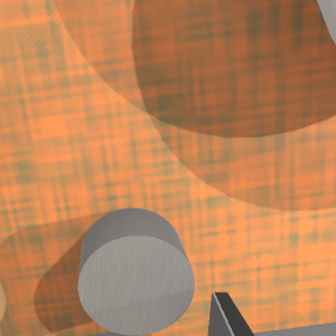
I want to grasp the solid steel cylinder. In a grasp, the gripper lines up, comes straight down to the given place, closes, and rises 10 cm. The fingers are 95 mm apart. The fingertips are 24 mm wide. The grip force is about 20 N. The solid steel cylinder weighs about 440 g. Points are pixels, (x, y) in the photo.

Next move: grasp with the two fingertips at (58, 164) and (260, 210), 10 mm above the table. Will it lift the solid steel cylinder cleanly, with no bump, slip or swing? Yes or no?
No
